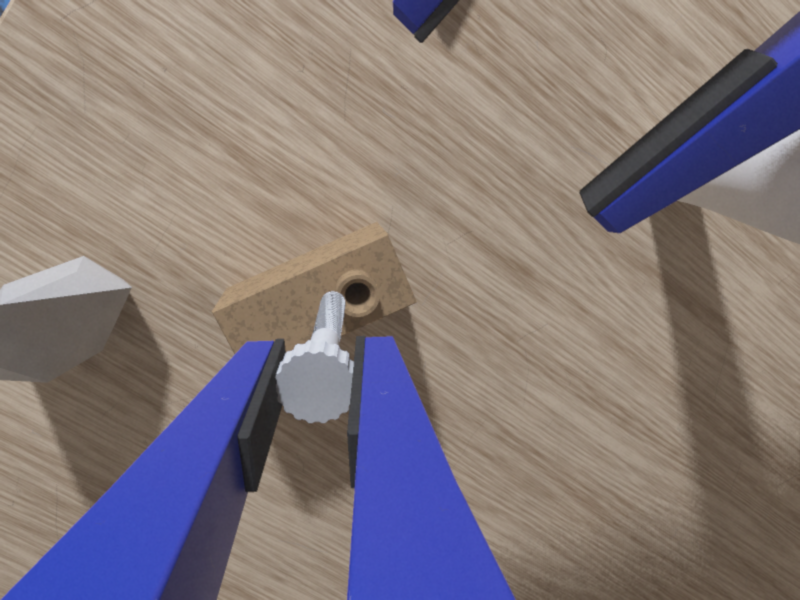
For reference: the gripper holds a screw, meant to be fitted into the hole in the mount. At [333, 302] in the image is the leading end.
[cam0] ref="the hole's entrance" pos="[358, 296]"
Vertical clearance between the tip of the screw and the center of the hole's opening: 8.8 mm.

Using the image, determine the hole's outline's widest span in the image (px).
26 px
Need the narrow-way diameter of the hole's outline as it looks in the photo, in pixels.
25 px
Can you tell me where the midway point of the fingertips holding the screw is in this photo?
[322, 359]
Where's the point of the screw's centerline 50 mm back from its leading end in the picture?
[317, 377]
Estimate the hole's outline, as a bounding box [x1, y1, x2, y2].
[344, 283, 371, 308]
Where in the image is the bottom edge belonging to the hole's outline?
[358, 308]
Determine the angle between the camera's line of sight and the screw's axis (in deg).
22°
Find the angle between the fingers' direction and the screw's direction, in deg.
0°
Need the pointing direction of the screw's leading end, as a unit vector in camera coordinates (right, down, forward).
[-0.03, -0.36, 0.93]
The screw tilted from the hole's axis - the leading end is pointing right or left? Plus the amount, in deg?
Right, 6°
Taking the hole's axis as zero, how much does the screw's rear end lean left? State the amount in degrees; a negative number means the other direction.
6
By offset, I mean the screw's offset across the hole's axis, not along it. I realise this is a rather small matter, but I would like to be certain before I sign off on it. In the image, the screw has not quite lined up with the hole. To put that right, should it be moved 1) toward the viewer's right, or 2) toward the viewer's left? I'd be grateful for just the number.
1
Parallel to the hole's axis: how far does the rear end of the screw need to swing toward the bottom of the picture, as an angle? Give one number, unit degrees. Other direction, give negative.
-7
